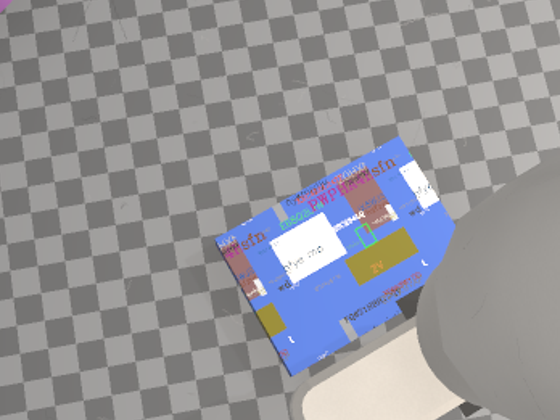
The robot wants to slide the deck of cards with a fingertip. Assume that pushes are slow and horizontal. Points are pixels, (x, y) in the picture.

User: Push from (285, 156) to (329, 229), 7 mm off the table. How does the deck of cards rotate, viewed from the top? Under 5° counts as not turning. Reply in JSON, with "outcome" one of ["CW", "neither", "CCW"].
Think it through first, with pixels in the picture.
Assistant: In the picture, it goes mostly down.
The center of mass is at (345, 255).
The push's line passes through the center of mass.
Pushing down, through the center of mass, slides it with almost no turn.
Answer: {"outcome": "neither"}
